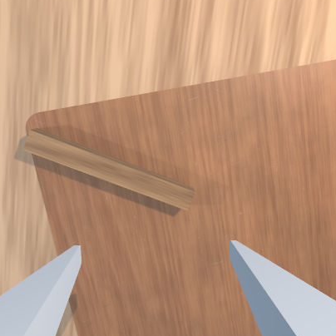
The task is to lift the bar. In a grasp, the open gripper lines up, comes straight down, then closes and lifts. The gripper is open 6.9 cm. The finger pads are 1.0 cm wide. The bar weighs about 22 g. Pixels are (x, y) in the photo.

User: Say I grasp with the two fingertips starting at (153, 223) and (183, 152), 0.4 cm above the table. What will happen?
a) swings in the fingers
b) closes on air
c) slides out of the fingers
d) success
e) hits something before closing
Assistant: d
